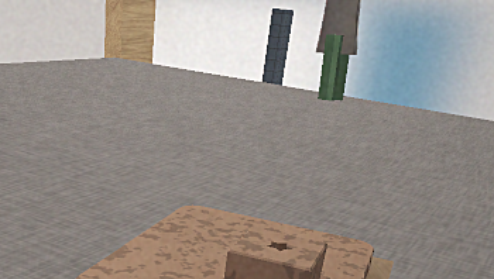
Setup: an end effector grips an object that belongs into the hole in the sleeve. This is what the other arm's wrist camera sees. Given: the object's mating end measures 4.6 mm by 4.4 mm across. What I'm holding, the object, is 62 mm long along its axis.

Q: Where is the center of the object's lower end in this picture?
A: (329, 99)
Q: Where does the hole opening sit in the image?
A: (279, 246)
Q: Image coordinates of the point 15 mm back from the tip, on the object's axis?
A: (342, 6)
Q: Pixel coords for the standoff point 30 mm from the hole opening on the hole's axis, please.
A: (306, 95)
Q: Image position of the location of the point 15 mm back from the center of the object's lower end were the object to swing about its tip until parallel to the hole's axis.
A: (348, 7)
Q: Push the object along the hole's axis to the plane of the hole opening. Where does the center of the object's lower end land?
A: (299, 250)
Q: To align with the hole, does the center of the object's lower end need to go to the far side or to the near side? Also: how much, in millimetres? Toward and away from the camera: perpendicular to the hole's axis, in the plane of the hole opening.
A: far side, 0.6 mm
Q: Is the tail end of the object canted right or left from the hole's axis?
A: left
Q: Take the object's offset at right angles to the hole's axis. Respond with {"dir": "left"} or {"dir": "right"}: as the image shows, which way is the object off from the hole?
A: {"dir": "right"}
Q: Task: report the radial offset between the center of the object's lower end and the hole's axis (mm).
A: 4.3 mm
